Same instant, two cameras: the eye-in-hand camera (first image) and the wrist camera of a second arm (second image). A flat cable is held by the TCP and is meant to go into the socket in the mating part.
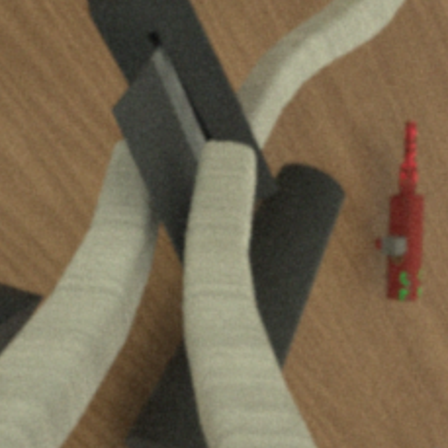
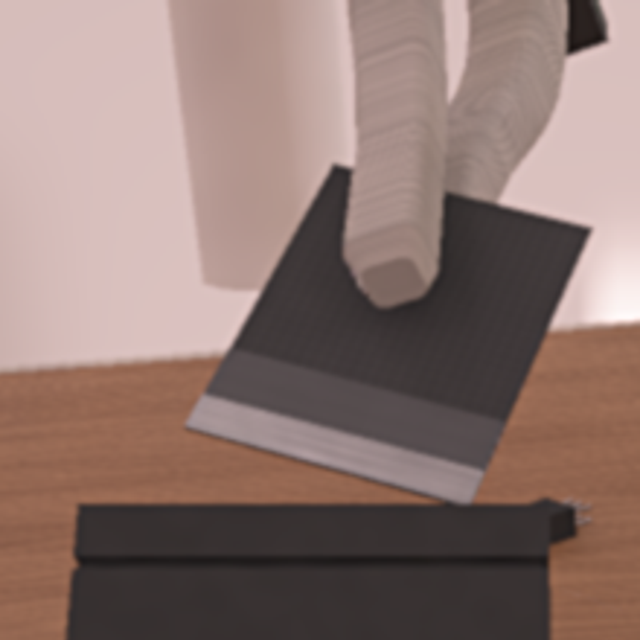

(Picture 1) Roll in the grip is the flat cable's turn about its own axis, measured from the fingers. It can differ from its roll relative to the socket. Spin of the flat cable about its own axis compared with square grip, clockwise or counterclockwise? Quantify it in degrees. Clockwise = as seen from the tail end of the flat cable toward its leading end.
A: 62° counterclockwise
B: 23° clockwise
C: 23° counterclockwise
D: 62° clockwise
C
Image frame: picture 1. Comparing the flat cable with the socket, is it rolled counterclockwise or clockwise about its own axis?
Clockwise
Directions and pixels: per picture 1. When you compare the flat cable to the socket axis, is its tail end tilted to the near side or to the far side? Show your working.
Leading end at (199, 134)
30 mm back along its center line: (170, 203)
If it were straight, that would be at (244, 254)
The difference has a component of 62.8 px to the near side
At about 6.8 px/mm, that's 62.8 / 6.8 = 9.2 mm
Its tail end leans asin(9.2 / 30) = 18° that way, so its leading end points to the far side
Final answer: Near side
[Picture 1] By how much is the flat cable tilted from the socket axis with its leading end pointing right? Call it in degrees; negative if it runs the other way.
11
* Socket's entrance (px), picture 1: (192, 111)
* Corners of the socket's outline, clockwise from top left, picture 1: (147, 35), (155, 30), (233, 179), (225, 183)
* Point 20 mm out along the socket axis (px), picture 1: (218, 181)
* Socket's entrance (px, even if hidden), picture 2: (321, 537)
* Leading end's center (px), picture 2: (325, 467)
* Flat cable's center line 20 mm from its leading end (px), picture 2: (404, 310)
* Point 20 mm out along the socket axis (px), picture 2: (329, 341)
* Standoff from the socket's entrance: 7.0 mm
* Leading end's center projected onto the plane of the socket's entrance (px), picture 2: (322, 537)
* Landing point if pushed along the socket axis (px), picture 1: (191, 111)
